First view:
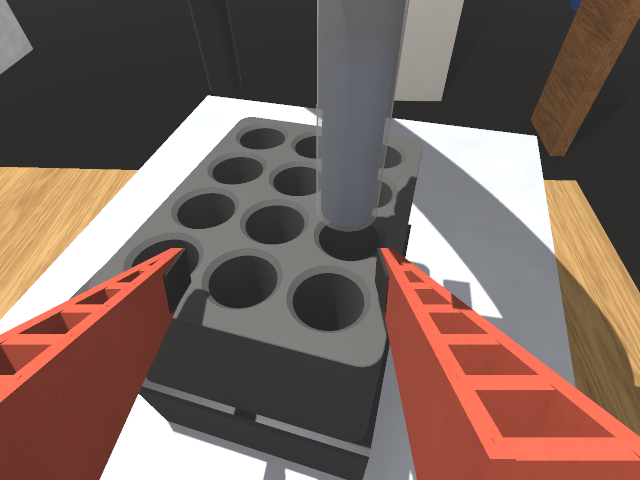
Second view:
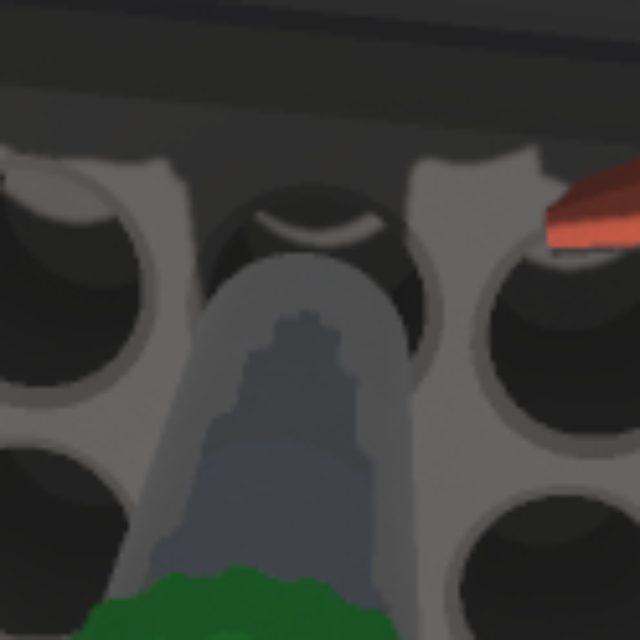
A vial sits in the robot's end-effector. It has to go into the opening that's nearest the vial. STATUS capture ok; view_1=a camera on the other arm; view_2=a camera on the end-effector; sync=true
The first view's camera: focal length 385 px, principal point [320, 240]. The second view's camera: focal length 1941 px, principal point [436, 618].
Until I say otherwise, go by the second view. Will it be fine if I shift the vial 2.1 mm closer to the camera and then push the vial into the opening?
Yes. It's already straight, so go ahead.
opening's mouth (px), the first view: [349, 234]
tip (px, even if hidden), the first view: [346, 212]
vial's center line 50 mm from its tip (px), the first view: [356, 81]
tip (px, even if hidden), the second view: [302, 357]
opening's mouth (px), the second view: [315, 312]
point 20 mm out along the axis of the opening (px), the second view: [304, 365]
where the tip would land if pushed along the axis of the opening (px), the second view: [308, 329]
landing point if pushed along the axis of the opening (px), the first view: [345, 232]
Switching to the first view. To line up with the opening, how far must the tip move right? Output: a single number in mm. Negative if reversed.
1.9
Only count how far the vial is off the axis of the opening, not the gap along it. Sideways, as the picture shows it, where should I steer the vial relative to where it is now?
Further right
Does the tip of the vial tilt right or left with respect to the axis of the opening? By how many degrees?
left, 1°
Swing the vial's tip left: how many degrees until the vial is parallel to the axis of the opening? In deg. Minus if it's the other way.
-1
